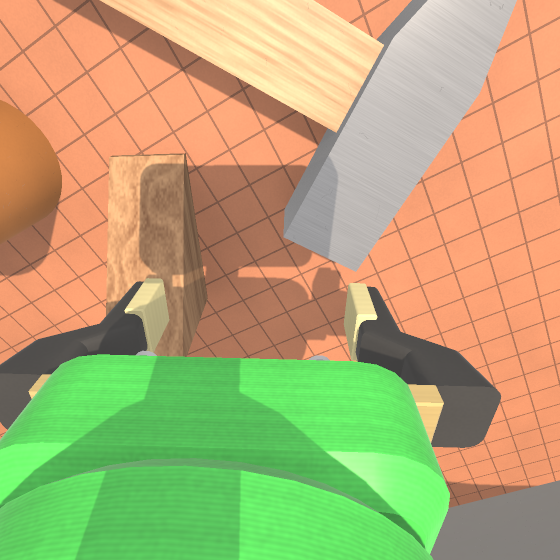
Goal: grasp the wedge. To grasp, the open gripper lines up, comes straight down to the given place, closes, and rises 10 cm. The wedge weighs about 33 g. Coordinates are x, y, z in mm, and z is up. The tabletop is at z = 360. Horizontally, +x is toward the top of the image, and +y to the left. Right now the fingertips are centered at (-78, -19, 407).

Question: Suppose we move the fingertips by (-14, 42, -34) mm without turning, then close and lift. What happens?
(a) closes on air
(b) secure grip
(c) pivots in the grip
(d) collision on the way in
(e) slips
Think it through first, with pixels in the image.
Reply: Open fingertips: (99, 284) and (237, 288)
Their height above the table: 13 mm
Way in: clear.
The fingers overlap it by 32 mm from their tips.
Width at the pads: 30 mm
Once gripped, the pads press on it head-on.
Weight: about 33 g
Center of mass: (157, 270), 10 mm horizontally from the middle of where it's gripped
The pads can hold that.
Answer: b

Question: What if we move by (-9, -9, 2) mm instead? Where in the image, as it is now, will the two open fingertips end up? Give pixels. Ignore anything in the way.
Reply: (192, 324) and (368, 329)

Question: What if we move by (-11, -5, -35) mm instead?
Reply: (204, 278) and (344, 281)

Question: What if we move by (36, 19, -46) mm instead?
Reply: (140, 164) and (292, 167)

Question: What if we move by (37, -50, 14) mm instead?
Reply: (317, 210) and (554, 215)

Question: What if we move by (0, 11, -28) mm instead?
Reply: (160, 264) and (310, 267)

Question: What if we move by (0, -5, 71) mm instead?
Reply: (82, 513) and (427, 524)

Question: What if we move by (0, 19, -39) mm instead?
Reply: (149, 251) and (290, 254)

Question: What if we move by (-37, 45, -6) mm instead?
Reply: (75, 366) and (225, 370)
